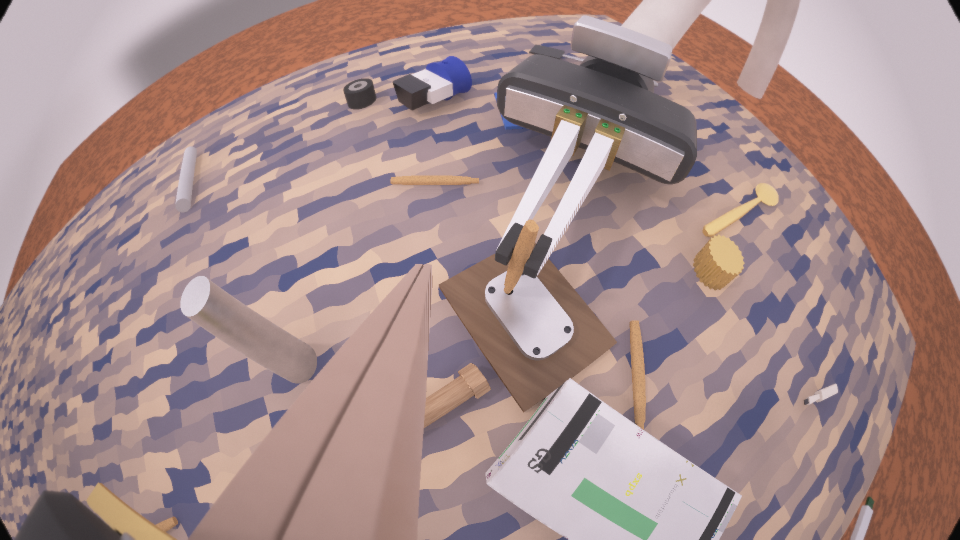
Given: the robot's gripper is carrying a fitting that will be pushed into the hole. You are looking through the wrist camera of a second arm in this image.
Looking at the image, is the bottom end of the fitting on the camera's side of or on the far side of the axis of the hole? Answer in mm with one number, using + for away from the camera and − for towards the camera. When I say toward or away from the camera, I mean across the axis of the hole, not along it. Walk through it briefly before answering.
Leading end at (507, 290), hole at (509, 291)
Gap along the axis ≈ 2.6 mm
Pushed straight in, it lands at (507, 292)
Its miss has a component of 1.6 px towards the camera
Scale that way ≈ 1.63 px/mm
Offset = 1.6 / 1.63 = 1.0 mm
Answer: -1.0

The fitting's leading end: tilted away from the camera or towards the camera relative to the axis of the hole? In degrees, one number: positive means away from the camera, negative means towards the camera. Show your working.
If it were straight, the fitting would be seen about 27° from end-on
It's seen about 23° from end-on
Its tail end leans 27 - 23 = 4° towards the camera, so its leading end points away from the camera
Answer: 4
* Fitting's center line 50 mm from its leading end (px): (524, 245)
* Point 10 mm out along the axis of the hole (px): (510, 282)
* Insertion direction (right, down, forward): [0.00, 0.50, 0.87]
